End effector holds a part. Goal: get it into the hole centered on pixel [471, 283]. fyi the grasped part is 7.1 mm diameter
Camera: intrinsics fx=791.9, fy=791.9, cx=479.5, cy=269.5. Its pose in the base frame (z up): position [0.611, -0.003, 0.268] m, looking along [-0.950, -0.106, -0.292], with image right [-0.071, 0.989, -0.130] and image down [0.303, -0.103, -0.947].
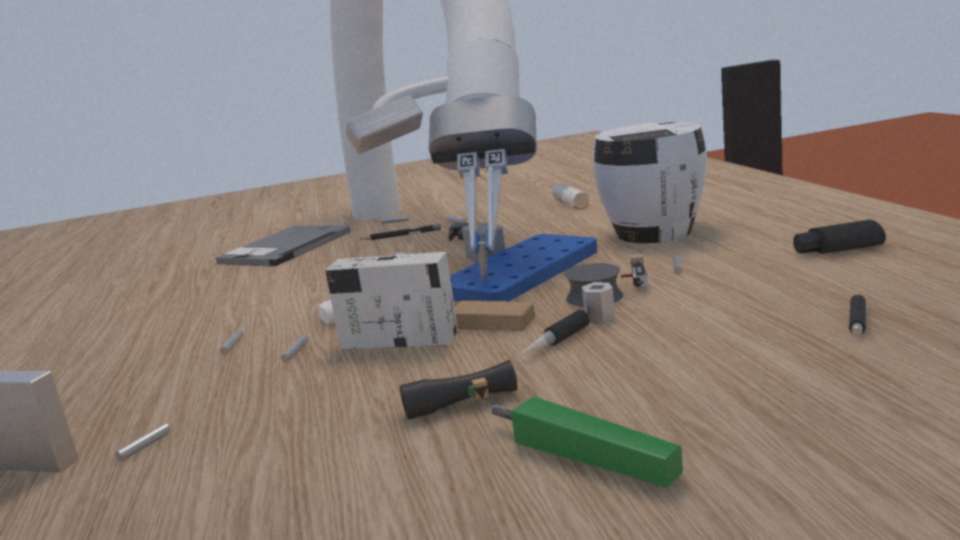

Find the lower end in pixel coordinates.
x=484, y=280
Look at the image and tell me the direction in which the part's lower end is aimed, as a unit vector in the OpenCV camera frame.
[0.06, 0.92, 0.39]
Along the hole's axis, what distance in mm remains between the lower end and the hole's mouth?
1 mm
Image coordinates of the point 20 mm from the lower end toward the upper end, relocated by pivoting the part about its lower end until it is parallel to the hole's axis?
x=481, y=258
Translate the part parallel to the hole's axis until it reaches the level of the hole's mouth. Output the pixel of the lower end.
x=484, y=282
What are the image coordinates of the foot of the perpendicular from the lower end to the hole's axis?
x=471, y=282
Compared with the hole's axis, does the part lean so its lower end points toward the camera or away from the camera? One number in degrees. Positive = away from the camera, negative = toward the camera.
6
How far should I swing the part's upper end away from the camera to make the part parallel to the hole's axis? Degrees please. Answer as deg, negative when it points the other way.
6
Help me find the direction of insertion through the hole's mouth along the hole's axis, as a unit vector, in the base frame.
[0.00, 0.00, -1.00]
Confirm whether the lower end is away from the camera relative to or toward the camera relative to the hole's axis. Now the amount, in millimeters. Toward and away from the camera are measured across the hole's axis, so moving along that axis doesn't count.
Hard to tell from this view: somewhere between 4 mm toward and 8 mm away. I'd look again from closer, or from another side.
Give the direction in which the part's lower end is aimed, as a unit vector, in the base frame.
[-0.09, -0.07, -0.99]
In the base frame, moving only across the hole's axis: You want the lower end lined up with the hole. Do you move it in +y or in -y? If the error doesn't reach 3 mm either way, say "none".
-y
